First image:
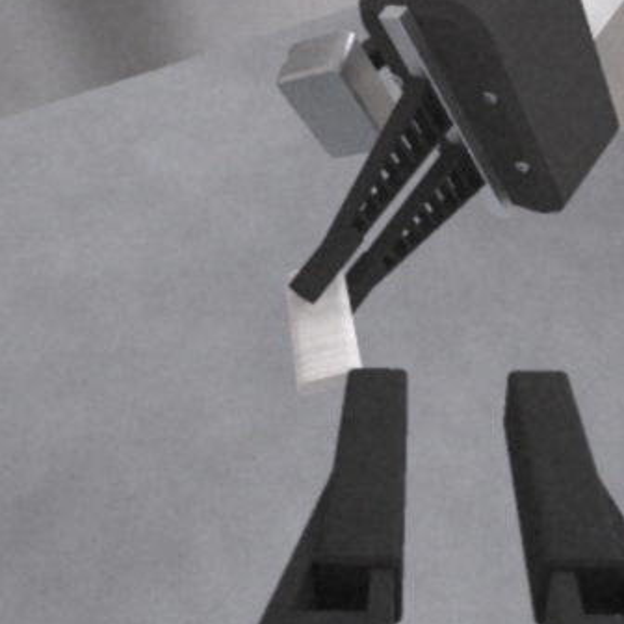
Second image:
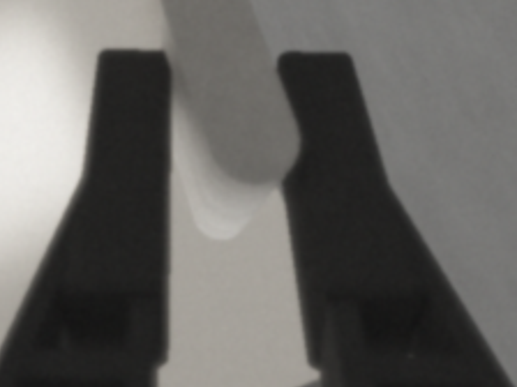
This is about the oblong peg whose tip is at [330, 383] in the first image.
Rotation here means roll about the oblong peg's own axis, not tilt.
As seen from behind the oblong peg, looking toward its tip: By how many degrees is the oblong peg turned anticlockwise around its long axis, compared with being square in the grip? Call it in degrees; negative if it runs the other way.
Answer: 18.4
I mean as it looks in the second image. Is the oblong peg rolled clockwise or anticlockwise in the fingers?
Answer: Anticlockwise
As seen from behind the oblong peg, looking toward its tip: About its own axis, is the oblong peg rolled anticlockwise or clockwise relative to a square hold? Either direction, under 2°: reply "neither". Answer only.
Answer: Anticlockwise
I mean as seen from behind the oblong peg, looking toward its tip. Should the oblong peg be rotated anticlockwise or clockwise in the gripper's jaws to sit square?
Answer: Clockwise
